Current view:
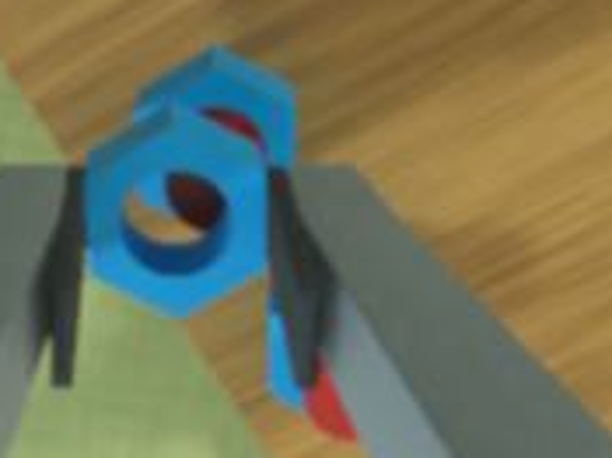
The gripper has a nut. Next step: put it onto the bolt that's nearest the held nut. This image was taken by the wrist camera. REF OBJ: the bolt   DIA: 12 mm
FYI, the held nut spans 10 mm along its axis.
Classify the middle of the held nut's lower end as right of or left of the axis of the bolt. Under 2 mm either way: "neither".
left
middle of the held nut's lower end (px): [174, 193]
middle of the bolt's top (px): [215, 189]
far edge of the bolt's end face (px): [213, 235]
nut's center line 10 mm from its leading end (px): [176, 223]
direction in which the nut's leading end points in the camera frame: [0.05, -0.33, 0.94]
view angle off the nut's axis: 19.1°
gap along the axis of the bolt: 0.9 mm
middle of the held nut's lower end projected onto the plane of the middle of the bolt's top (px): [174, 190]
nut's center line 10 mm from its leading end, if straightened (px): [171, 227]
